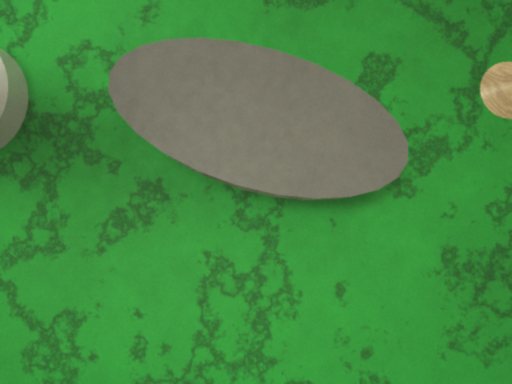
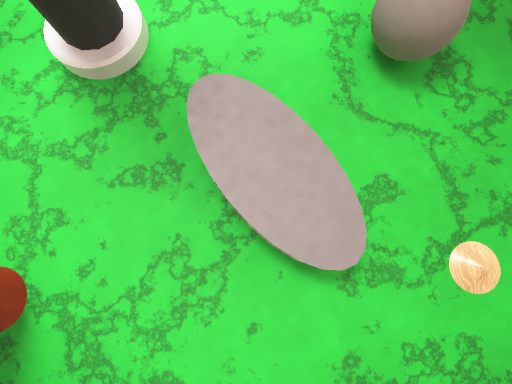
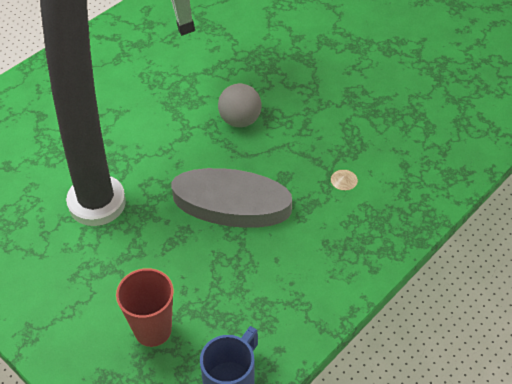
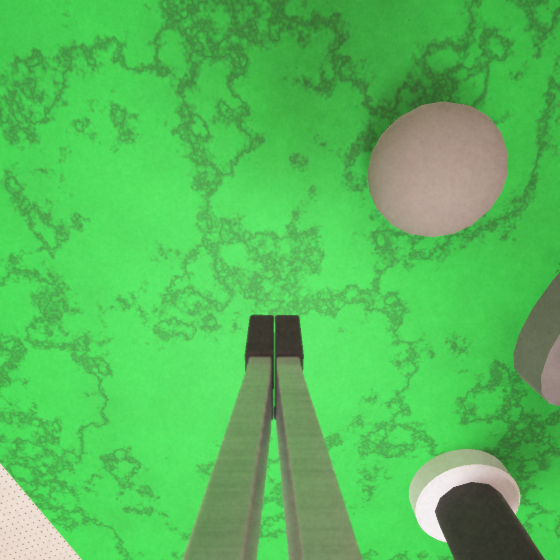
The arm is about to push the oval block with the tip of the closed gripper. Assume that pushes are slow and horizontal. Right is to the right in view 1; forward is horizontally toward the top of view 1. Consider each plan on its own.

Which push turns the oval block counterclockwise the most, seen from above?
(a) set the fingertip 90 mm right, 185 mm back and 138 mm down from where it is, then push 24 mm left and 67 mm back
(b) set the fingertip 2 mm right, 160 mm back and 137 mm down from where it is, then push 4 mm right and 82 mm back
(b)

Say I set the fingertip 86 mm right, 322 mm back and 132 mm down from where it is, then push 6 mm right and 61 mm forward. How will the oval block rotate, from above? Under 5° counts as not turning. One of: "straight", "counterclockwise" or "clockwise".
counterclockwise

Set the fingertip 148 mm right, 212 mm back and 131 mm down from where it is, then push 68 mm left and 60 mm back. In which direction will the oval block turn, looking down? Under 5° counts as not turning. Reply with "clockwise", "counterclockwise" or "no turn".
clockwise

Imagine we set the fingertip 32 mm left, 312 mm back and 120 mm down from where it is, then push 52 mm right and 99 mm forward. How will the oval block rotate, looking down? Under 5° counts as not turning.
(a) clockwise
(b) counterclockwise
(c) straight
a

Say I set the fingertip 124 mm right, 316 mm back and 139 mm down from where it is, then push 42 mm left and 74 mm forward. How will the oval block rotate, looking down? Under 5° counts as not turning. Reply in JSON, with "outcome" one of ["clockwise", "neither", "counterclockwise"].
{"outcome": "counterclockwise"}

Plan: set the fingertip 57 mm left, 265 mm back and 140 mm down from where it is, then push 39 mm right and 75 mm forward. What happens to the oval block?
It slides, and turns clockwise by about 30° (seen from above).

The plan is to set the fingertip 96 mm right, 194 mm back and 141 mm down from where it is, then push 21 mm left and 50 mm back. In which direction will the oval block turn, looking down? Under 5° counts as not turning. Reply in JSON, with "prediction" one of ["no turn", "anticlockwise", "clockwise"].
{"prediction": "clockwise"}

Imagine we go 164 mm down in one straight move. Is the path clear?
No
